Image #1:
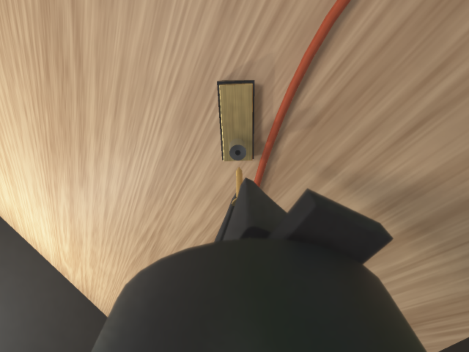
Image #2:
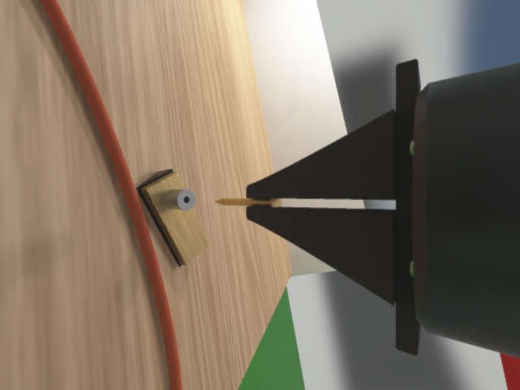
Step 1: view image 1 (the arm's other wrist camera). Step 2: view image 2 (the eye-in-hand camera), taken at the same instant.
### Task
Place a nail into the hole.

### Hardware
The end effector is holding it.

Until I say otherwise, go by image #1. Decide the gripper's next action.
It's lined up and straight, so slide it straight in.
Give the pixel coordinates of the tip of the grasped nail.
[238, 167]
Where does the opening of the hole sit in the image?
[237, 152]
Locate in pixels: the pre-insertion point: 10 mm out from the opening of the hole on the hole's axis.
[238, 157]
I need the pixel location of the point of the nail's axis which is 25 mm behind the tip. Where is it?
[239, 186]
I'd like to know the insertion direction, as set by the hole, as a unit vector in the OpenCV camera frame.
[-0.01, -0.47, 0.88]
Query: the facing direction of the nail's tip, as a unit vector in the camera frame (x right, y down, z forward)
[0.00, -0.50, 0.87]
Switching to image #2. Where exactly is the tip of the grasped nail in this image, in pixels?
[215, 201]
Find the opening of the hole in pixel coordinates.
[186, 199]
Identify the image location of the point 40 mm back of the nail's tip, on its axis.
[271, 202]
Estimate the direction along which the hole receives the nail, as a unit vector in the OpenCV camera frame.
[-0.81, -0.02, 0.59]
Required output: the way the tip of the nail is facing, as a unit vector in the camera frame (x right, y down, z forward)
[-0.81, 0.00, 0.59]
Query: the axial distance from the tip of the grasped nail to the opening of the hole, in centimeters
2.7 cm
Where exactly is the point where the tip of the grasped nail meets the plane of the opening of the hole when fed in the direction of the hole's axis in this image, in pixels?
[186, 199]
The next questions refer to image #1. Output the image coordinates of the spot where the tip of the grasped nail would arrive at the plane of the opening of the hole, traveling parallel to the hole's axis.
[237, 152]
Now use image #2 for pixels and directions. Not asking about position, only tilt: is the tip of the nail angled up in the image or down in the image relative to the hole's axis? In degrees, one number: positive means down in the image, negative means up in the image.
2
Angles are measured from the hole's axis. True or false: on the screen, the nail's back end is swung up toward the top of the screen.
True
